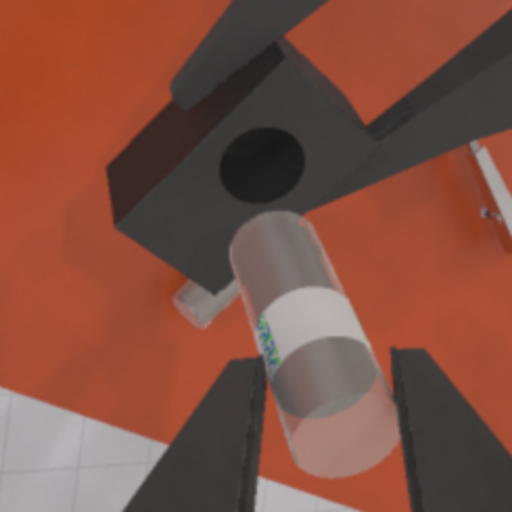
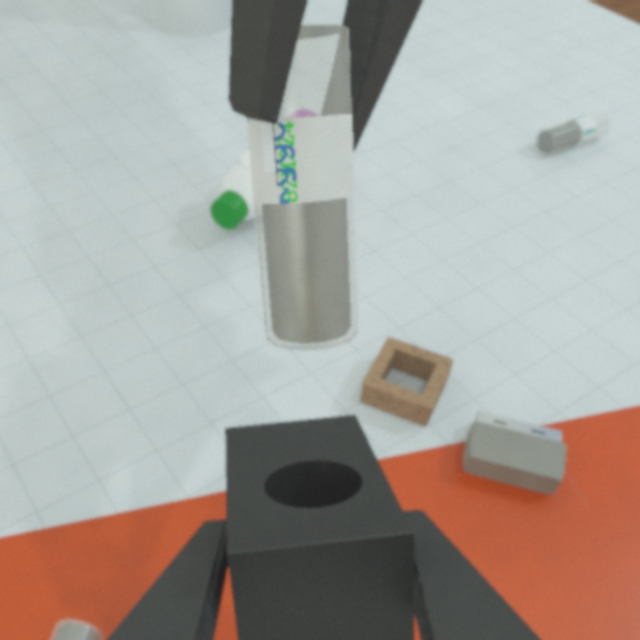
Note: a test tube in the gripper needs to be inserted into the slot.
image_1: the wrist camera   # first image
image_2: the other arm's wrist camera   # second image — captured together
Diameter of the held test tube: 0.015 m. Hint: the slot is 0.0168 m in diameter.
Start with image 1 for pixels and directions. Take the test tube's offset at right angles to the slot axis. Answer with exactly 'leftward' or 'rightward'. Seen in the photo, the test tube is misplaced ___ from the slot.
leftward

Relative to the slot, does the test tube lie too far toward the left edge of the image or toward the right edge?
It lies too far toward the left edge.
